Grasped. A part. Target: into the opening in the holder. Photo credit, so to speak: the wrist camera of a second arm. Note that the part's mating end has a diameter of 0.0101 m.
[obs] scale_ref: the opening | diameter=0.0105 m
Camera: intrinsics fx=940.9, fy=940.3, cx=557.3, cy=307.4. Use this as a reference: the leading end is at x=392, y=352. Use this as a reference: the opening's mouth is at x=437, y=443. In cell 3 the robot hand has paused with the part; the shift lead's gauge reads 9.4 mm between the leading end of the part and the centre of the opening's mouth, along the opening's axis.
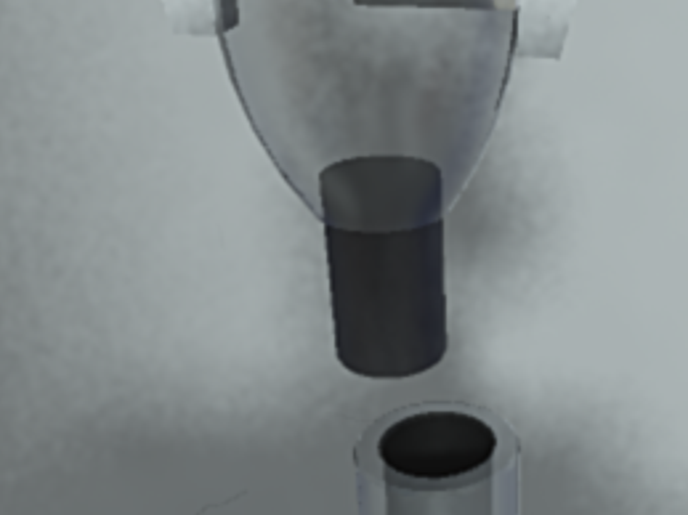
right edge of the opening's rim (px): x=491, y=438
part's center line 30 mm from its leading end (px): x=370, y=15
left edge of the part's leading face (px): x=339, y=355
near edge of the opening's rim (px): x=440, y=475
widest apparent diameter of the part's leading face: 105 px
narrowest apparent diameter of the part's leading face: 50 px
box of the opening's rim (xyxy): [382, 413, 492, 475]
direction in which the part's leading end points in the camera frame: [-0.02, 0.90, 0.44]
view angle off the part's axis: 61°
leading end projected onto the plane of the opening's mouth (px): x=397, y=437
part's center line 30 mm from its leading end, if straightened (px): x=370, y=15
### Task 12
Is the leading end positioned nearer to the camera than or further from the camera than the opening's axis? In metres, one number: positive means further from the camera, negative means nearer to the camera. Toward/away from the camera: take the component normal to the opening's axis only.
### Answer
0.0014
